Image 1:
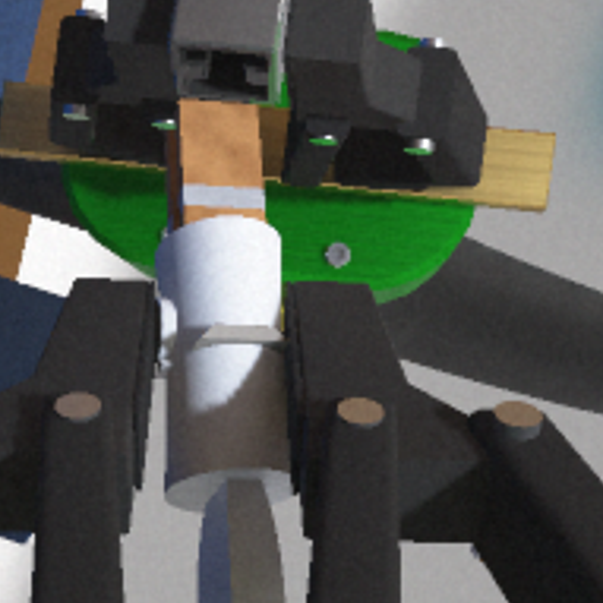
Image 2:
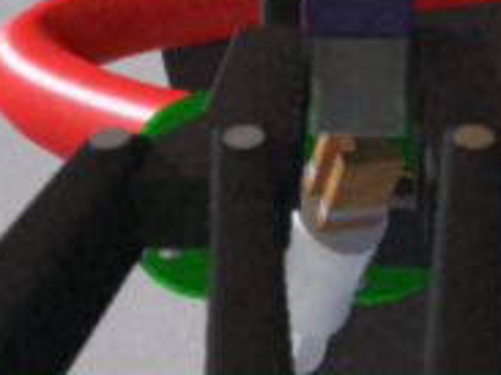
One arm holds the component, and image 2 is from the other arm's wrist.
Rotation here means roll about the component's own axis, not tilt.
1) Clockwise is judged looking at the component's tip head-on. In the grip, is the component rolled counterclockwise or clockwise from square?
Counterclockwise
